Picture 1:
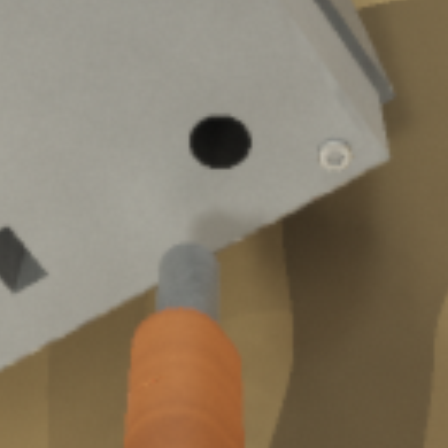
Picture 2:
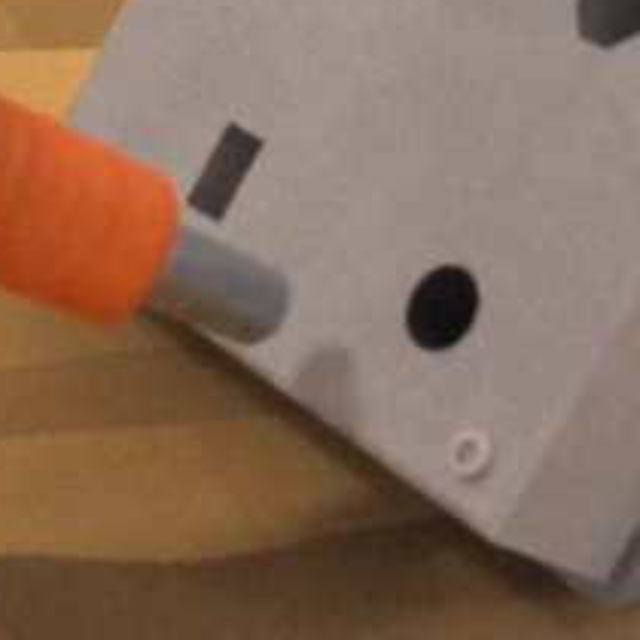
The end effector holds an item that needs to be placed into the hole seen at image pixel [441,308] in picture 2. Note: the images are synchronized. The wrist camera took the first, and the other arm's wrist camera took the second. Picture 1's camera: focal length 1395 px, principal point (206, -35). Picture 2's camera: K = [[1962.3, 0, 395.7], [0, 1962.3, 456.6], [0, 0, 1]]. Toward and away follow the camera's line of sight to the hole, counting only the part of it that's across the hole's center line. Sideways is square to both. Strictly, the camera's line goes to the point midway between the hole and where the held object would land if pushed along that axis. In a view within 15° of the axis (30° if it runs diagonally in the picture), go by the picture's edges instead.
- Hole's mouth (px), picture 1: (220, 142)
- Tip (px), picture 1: (188, 266)
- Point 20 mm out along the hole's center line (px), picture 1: (218, 227)
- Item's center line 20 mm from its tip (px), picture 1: (186, 368)
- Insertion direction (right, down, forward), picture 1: [0.02, -0.39, 0.92]
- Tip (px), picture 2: (258, 305)
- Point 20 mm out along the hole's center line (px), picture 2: (302, 237)
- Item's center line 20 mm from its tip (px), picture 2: (101, 237)
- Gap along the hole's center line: 11 mm
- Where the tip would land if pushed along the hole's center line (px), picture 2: (332, 339)
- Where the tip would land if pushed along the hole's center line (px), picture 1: (191, 219)
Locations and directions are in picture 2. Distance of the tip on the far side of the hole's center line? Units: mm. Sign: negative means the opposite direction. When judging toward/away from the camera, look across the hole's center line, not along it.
11
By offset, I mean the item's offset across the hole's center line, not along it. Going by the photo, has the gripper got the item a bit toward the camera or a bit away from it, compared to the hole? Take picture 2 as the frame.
A bit away from the camera, 11 mm.
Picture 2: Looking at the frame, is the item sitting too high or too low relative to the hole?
Too low
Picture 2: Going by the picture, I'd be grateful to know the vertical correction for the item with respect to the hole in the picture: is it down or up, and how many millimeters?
Up, 7 mm
